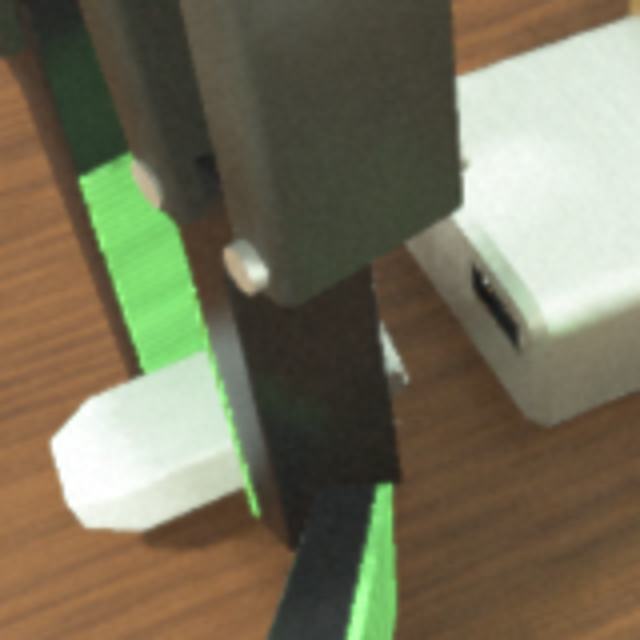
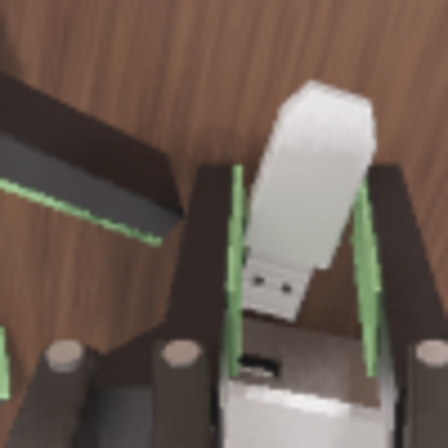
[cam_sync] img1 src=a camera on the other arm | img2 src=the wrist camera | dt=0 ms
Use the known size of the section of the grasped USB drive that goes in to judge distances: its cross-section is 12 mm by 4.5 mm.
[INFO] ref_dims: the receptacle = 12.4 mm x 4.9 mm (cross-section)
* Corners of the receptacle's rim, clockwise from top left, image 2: (216, 349), (280, 361), (279, 378), (214, 365)
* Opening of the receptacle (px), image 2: (247, 363)
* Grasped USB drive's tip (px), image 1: (391, 345)
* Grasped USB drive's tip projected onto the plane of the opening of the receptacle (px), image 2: (246, 365)
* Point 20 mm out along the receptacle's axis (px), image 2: (269, 278)
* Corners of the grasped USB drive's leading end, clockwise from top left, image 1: (371, 300), (402, 367), (411, 390), (381, 324)
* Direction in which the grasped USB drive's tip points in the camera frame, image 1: [0.91, -0.41, 0.07]
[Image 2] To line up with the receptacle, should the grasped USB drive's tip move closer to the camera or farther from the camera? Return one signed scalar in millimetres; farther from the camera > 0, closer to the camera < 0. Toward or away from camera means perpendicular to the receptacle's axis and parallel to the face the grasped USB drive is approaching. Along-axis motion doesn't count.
0.7
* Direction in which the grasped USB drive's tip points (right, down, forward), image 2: [-0.32, 0.89, 0.33]
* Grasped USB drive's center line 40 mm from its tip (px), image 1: (82, 478)
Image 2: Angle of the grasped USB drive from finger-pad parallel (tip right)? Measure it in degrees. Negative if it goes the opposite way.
-19
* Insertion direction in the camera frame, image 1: [0.88, -0.39, 0.28]
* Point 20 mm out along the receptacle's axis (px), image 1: (347, 365)
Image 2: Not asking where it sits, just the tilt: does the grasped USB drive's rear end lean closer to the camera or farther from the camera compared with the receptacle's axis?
Farther
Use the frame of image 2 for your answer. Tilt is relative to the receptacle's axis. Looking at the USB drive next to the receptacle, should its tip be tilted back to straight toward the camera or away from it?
Its tip should be tilted back away from the camera.
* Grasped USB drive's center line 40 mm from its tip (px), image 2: (336, 103)
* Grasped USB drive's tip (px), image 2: (261, 306)
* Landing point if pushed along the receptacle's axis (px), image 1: (496, 303)
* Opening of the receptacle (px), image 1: (495, 306)
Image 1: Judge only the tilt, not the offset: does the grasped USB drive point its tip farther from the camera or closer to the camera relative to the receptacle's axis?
Closer
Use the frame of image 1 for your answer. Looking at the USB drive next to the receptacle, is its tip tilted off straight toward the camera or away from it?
Its tip is tilted off toward the camera.
